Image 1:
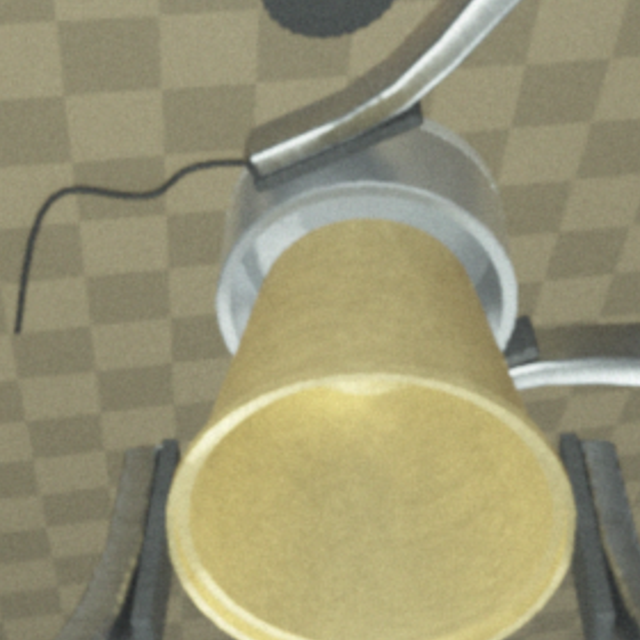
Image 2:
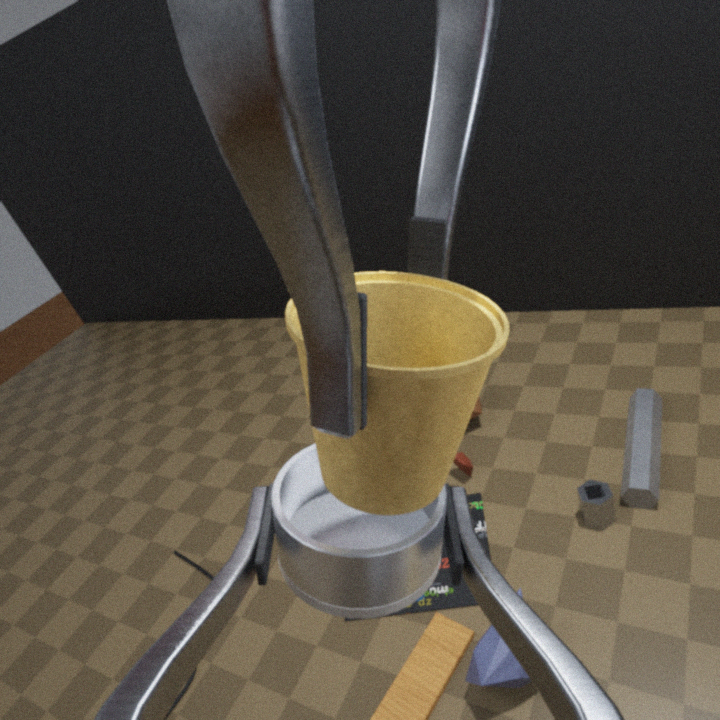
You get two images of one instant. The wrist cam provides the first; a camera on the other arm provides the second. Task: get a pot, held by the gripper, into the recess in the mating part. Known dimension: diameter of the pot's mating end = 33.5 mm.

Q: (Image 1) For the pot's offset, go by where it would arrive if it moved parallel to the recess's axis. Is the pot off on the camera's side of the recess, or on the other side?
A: the camera's side

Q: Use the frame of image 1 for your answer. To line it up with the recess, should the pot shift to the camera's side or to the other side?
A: the other side

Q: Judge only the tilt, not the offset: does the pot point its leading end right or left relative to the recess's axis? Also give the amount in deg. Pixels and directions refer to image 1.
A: 0°

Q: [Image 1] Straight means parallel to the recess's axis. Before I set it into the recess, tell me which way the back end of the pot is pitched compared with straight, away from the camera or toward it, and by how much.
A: Toward the camera by 3°

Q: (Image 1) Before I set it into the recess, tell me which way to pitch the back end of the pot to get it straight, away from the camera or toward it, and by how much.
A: Away from the camera by 3°
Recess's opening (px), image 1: (366, 308)
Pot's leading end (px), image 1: (366, 310)
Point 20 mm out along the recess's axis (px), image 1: (368, 393)
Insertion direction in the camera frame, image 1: [0.01, -0.53, 0.85]
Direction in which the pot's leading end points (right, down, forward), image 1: [0.01, -0.48, 0.88]
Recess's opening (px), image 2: (359, 487)
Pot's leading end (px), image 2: (382, 469)
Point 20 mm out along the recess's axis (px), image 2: (358, 429)
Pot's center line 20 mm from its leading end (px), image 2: (388, 408)
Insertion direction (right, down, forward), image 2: [0.00, 0.87, 0.50]
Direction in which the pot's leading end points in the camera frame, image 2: [-0.05, 0.86, 0.52]
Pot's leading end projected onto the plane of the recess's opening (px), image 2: (382, 494)
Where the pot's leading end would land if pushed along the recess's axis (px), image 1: (366, 274)
